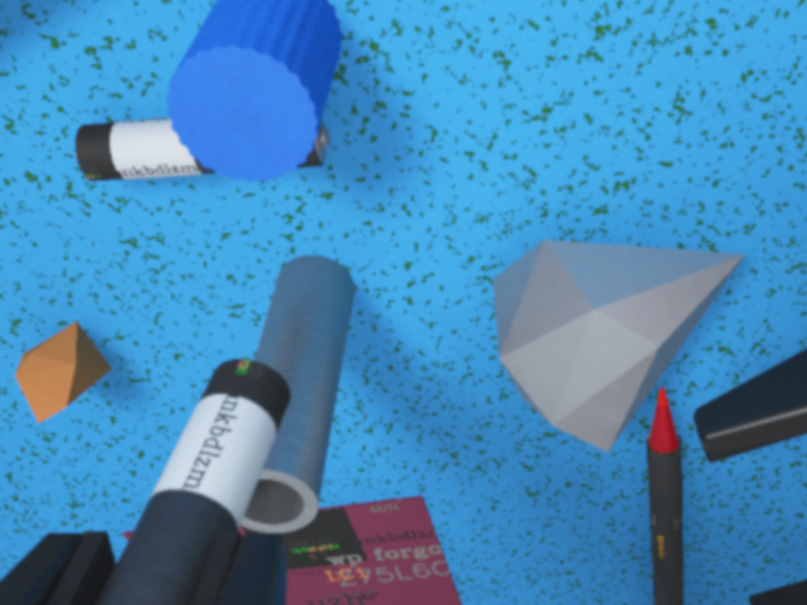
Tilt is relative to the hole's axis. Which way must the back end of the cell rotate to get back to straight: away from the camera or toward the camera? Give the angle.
Toward the camera, 3.6°

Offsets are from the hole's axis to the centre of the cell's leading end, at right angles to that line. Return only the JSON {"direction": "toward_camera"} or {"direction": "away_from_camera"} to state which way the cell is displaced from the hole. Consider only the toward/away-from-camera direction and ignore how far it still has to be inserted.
{"direction": "toward_camera"}

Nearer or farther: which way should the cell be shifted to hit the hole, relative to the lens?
Farther

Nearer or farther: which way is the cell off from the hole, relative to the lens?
Nearer

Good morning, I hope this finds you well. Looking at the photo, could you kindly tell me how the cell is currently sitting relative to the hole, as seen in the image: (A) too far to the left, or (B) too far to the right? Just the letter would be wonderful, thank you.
A

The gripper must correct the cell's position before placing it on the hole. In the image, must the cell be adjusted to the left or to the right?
To the right

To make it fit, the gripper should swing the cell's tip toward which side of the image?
Left

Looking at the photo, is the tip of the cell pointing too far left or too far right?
It's pointing too far right.
